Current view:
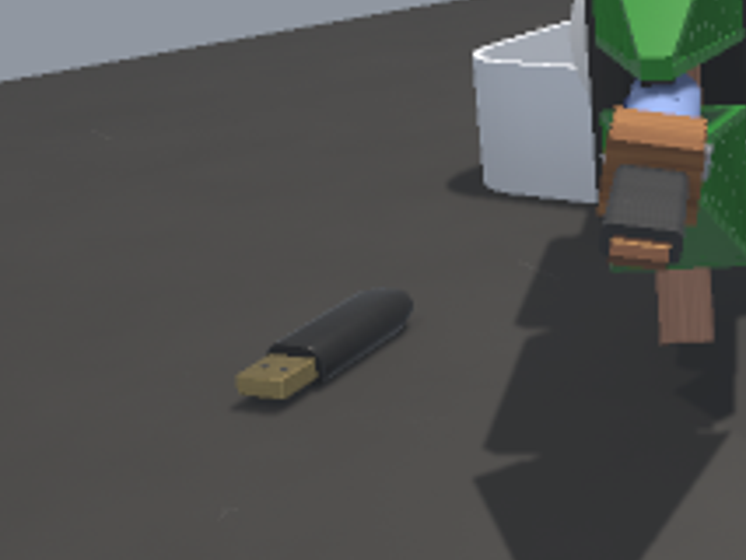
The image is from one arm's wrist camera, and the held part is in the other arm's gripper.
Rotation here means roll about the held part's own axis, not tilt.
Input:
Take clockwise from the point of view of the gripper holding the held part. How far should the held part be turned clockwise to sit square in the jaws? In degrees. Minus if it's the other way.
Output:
11

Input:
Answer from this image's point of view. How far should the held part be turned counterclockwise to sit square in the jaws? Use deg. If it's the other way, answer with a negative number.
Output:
11

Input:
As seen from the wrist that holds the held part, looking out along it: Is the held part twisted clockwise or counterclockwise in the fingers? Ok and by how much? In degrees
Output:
11° counterclockwise
